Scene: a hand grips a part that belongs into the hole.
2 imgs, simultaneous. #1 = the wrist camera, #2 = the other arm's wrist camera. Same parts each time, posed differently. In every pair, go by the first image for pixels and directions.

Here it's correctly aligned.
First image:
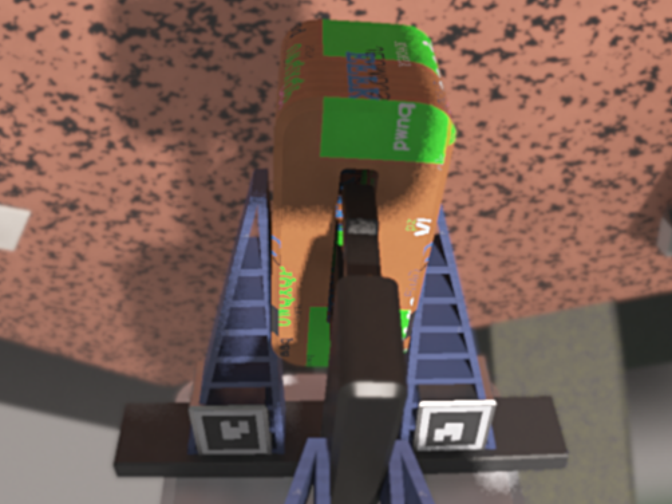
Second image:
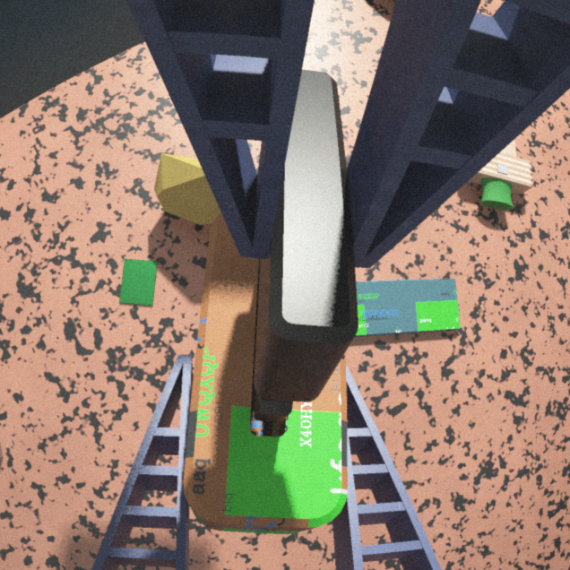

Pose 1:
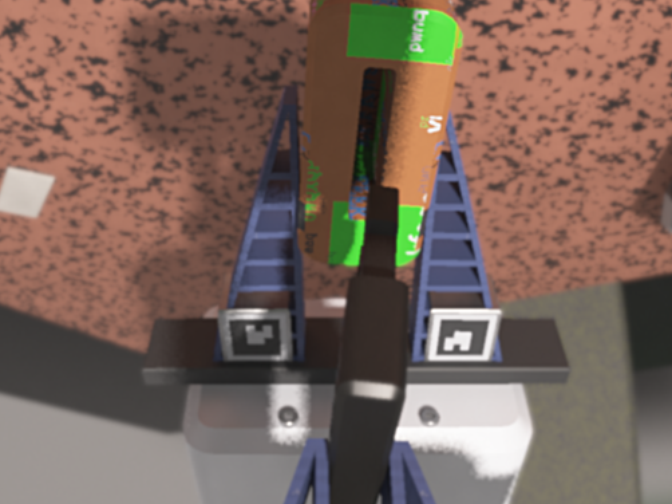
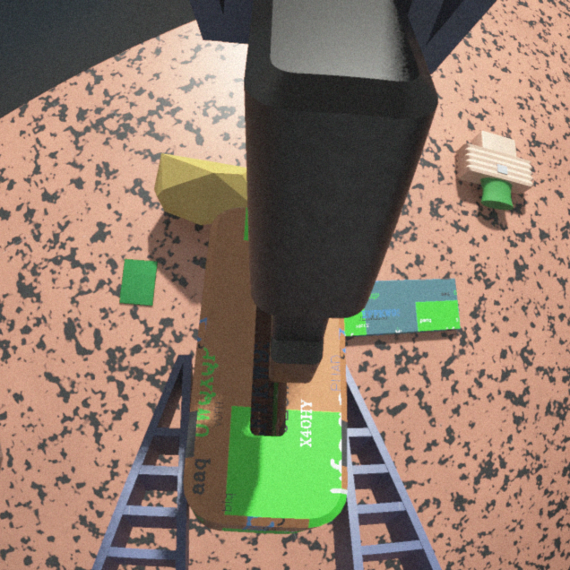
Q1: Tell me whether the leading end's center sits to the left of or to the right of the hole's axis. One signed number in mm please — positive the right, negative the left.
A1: -0.5

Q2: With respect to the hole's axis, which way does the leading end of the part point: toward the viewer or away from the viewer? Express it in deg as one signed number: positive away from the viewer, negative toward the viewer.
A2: 1
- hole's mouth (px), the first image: (370, 150)
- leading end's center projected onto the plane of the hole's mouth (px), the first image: (368, 161)
